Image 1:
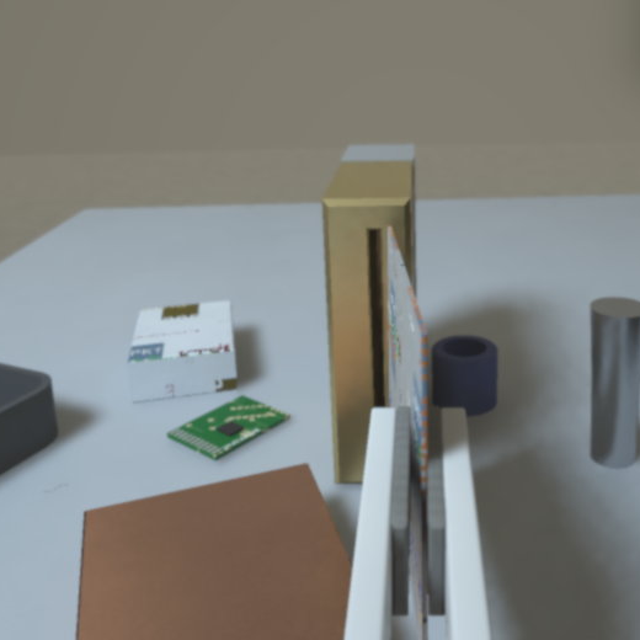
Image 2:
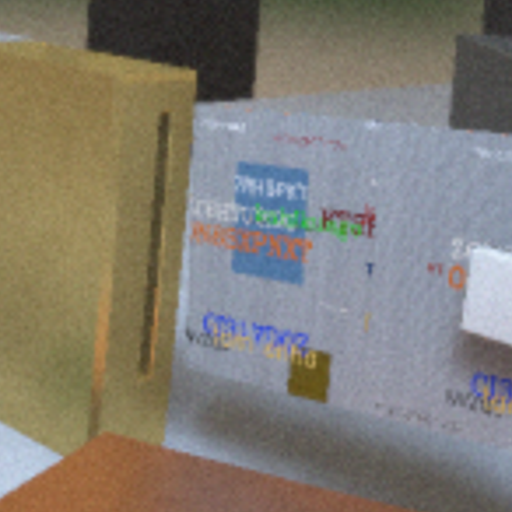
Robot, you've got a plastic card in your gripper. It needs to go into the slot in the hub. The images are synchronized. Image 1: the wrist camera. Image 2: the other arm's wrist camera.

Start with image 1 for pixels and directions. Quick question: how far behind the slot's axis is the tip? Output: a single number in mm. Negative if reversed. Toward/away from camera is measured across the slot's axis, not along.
-3.9

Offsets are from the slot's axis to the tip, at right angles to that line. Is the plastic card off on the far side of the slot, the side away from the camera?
No

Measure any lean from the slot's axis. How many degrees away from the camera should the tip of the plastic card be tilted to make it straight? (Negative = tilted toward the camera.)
-5.0°

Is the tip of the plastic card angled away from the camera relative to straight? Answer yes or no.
yes

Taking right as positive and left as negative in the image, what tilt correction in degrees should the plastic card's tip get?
5.0°

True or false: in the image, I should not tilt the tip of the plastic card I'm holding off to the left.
True

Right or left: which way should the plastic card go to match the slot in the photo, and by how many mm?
Left, 3.3 mm

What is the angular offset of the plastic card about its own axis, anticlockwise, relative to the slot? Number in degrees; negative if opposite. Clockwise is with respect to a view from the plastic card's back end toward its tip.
-0.9

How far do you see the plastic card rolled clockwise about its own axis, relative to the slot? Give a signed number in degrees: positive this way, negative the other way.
0.9
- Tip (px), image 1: (390, 328)
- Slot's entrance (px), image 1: (377, 331)
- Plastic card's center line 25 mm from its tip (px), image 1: (396, 362)
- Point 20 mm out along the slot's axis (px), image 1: (372, 364)
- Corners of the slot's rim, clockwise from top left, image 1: (368, 230), (380, 230), (385, 427), (374, 427)
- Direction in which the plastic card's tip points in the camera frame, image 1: [-0.10, -0.14, 0.98]
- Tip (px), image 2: (191, 237)
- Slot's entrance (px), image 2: (156, 249)
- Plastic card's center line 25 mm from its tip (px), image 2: (290, 255)
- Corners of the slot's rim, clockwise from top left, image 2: (161, 114), (172, 113), (150, 377), (139, 379)
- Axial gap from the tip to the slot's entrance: 5.9 mm
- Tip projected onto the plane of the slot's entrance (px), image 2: (171, 231)
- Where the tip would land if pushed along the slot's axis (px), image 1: (390, 319)

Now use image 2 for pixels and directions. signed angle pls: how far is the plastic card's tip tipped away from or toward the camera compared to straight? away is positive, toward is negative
-3.9°

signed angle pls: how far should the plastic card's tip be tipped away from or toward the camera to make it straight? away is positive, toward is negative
+3.9°

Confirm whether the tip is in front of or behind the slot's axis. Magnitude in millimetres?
2.4 mm behind

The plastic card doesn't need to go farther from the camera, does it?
No, it doesn't.
